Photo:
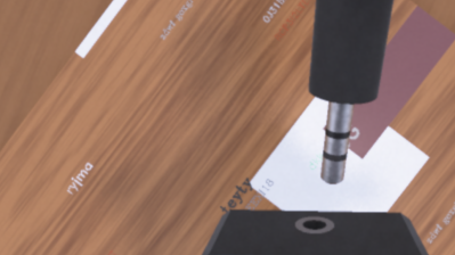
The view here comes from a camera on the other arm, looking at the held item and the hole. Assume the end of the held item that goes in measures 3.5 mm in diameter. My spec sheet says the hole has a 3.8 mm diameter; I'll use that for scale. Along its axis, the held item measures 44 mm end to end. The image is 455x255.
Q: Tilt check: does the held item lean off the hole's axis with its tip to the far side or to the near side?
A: far side

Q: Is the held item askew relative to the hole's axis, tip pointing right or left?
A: left

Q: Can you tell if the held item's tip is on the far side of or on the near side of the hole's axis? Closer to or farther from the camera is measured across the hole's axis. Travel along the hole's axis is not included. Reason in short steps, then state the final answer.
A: Tip at (331, 180), hole at (314, 224)
Gap along the axis ≈ 8.0 mm
Pushed straight in, it lands at (331, 229)
Its miss has a component of 3.9 px to the near side
Scale that way ≈ 2.73 px/mm
Offset = 3.9 / 2.73 = 1.4 mm
=> near side

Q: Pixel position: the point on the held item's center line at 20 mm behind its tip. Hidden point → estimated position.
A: (348, 47)

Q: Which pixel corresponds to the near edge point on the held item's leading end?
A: (331, 184)

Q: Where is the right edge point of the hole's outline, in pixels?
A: (326, 225)

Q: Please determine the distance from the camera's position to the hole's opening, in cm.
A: 6.8 cm

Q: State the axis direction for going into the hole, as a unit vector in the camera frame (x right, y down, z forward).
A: [0.02, 0.97, 0.25]

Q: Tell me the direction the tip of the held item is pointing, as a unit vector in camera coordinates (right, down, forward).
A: [-0.04, 0.89, 0.46]

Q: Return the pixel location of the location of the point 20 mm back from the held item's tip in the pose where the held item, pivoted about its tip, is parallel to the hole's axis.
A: (333, 42)
